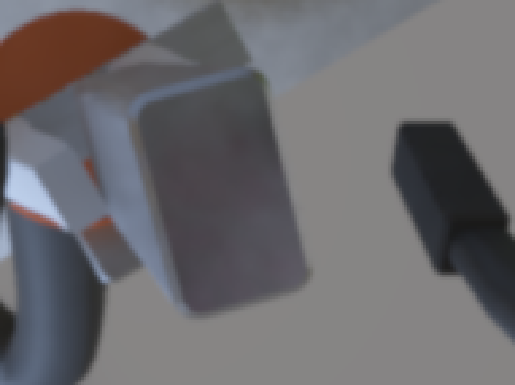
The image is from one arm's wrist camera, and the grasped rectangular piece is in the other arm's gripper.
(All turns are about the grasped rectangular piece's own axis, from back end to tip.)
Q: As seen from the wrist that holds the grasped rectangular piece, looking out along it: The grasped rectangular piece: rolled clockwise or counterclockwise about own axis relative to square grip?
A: counterclockwise

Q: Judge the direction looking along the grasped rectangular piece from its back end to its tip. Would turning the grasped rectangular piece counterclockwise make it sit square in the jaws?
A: no

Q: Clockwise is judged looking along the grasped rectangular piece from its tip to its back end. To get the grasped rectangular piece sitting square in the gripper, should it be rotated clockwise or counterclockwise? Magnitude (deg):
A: 15 deg counterclockwise
